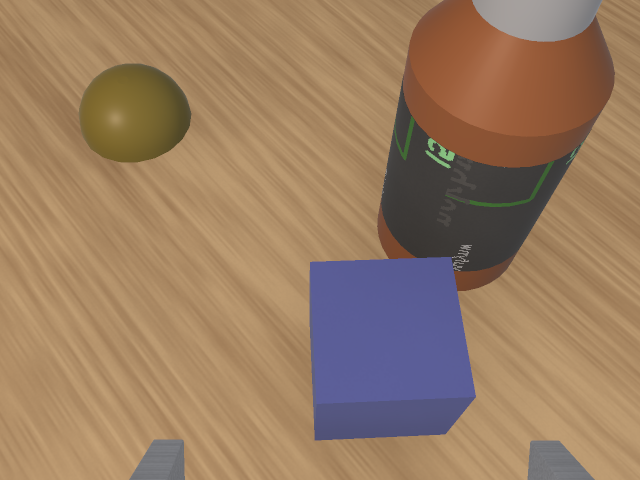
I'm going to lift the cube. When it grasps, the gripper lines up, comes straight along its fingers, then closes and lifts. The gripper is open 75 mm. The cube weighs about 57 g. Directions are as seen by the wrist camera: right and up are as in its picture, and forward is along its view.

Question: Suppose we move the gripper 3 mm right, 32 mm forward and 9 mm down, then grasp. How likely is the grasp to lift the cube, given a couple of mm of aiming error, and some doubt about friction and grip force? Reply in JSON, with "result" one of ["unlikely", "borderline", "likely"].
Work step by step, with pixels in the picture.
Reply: Open fingertips: [221, 459] and [499, 460]
Their height above the table: 19 mm
Way in: clear.
Between the pads: nothing. They close 4 mm to the side of it.
Answer: {"result": "unlikely"}

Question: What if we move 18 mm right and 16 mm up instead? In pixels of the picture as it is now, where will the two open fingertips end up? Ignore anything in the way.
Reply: [267, 396] and [609, 398]

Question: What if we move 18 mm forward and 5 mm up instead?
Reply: [200, 423] and [503, 424]

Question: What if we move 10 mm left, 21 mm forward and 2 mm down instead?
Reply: [164, 446] and [461, 447]

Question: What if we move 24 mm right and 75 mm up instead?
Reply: [296, 124] and [638, 128]
